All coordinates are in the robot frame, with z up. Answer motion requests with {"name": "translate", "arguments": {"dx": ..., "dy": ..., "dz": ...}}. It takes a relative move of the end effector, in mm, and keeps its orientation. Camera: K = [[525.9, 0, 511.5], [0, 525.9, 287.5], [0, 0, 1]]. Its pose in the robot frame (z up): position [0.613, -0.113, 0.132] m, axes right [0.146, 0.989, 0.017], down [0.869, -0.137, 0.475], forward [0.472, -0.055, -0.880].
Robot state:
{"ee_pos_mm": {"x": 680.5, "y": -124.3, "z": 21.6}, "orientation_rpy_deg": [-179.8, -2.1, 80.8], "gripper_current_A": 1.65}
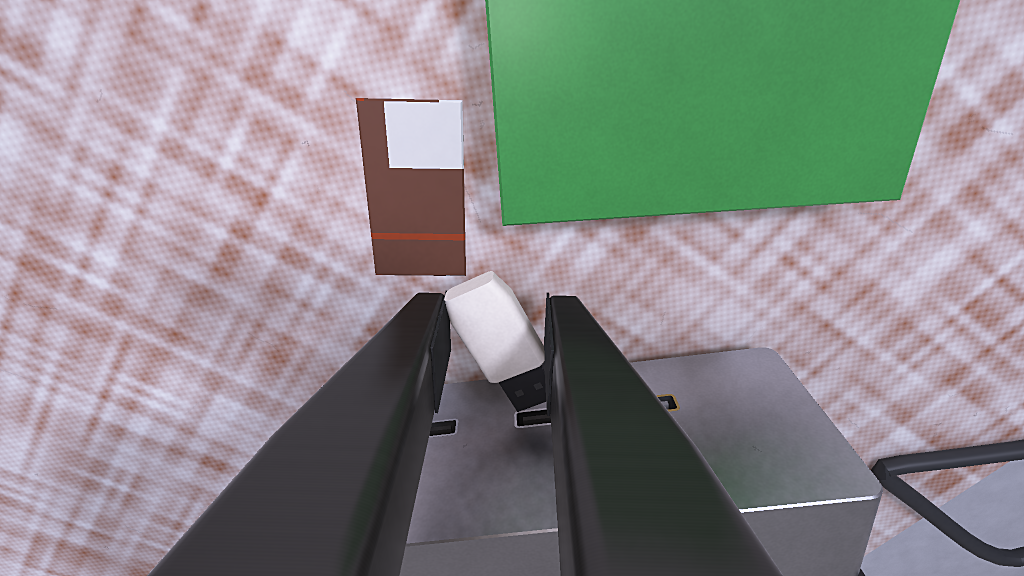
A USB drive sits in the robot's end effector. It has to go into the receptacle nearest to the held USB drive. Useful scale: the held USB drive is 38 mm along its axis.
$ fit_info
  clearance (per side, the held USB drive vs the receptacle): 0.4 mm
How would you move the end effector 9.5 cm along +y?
{"name": "translate", "arguments": {"dx": 0.0, "dy": 95.0, "dz": 0.0}}
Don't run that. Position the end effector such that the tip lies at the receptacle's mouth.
{"name": "translate", "arguments": {"dx": 6.0, "dy": -0.1, "dz": 0.1}}
